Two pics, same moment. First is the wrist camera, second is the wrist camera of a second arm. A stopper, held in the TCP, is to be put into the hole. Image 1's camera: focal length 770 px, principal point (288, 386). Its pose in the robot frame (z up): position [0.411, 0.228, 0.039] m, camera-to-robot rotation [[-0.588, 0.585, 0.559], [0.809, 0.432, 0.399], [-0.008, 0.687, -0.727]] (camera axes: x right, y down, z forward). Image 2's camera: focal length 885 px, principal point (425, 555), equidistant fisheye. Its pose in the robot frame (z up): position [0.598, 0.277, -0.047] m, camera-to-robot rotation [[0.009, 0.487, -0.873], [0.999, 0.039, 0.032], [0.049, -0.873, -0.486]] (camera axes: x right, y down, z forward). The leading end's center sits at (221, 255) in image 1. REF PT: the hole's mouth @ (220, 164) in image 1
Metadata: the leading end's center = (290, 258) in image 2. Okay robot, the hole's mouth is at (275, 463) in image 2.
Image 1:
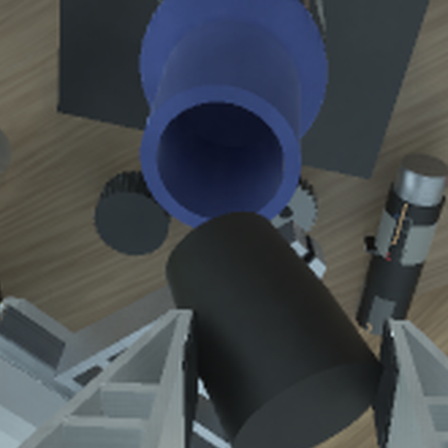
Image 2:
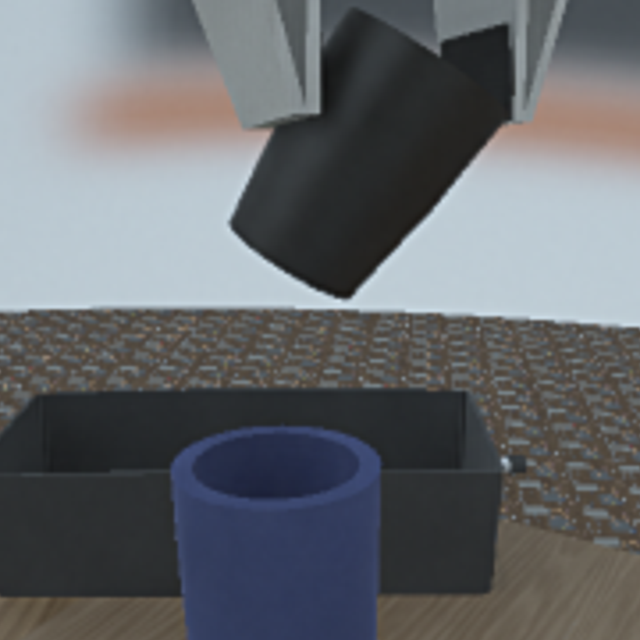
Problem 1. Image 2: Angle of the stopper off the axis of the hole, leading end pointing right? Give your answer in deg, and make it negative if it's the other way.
-32
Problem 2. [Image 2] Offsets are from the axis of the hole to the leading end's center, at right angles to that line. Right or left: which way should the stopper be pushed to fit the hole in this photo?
It should be pushed to the left.
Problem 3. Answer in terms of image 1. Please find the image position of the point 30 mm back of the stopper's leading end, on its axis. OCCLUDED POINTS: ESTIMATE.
(302, 399)
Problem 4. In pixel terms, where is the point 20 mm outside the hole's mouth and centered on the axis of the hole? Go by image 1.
(212, 218)
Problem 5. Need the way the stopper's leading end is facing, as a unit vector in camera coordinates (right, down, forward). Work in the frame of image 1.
[-0.44, -0.79, 0.42]
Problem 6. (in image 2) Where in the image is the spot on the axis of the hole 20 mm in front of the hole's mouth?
(273, 332)
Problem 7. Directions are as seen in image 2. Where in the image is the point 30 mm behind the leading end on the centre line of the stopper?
(416, 78)
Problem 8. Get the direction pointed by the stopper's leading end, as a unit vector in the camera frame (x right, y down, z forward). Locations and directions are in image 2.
[-0.58, 0.73, 0.37]
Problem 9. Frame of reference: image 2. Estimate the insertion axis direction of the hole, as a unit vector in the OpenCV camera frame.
[-0.05, 0.87, 0.49]
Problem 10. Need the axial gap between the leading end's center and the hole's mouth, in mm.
30 mm
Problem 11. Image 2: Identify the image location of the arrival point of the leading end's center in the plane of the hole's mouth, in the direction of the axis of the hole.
(291, 461)
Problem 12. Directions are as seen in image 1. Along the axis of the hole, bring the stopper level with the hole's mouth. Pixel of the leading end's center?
(232, 168)
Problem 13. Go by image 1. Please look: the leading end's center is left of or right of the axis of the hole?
right
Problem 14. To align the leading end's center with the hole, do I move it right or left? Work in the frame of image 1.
left
